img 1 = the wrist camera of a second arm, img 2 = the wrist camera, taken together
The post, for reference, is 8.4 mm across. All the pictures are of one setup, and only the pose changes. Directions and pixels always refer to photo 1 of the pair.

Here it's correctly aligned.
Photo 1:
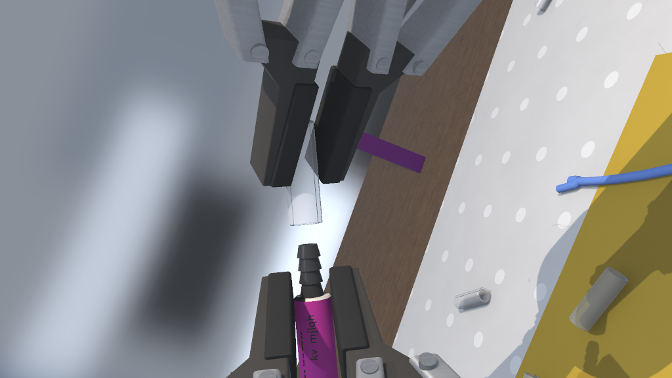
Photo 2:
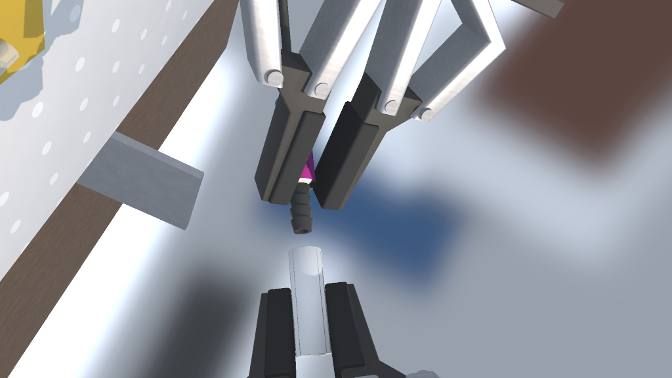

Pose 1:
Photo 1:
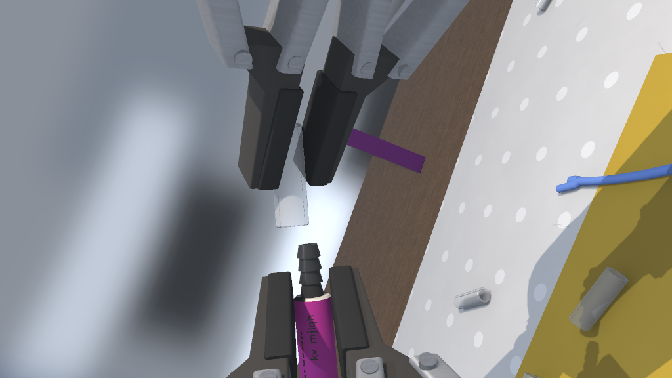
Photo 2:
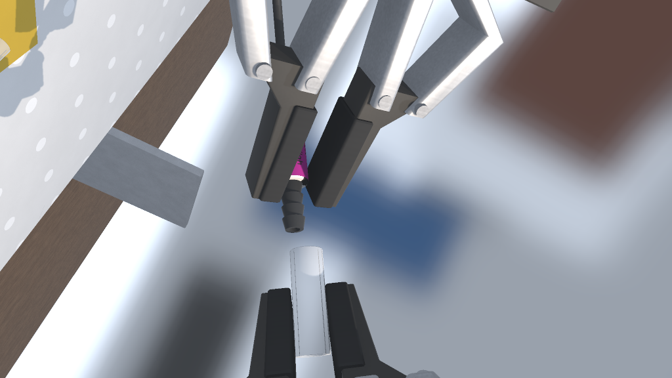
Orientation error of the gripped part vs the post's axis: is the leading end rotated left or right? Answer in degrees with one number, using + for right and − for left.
-0.6
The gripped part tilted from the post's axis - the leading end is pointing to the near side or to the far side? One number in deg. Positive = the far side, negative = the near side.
-1.0
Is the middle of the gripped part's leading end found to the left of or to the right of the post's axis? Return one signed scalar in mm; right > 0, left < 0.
-4.7
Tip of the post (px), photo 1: (307, 244)
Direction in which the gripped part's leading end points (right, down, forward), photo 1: [0.08, 1.00, -0.04]
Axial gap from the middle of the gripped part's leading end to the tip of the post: 6.8 mm

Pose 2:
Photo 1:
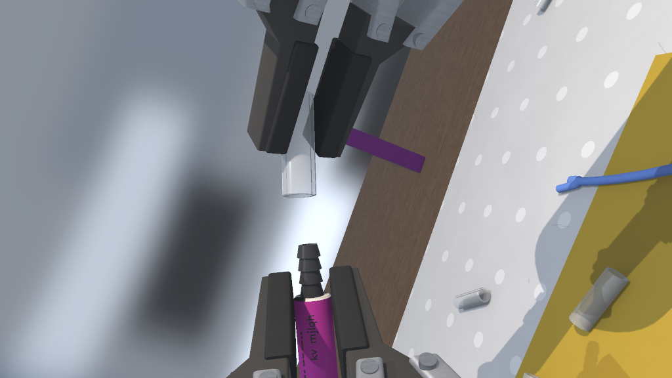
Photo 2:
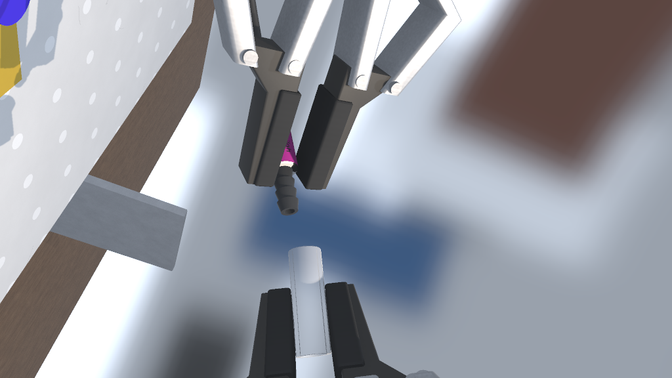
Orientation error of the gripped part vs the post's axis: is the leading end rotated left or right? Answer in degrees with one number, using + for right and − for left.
-3.3
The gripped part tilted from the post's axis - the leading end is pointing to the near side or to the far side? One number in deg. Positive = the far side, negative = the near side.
-5.9
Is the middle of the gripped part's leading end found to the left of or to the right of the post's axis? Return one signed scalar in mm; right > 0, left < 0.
-1.4
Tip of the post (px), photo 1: (307, 244)
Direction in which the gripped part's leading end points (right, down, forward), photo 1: [0.04, 0.99, -0.12]
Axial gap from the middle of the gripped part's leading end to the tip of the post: 17.2 mm
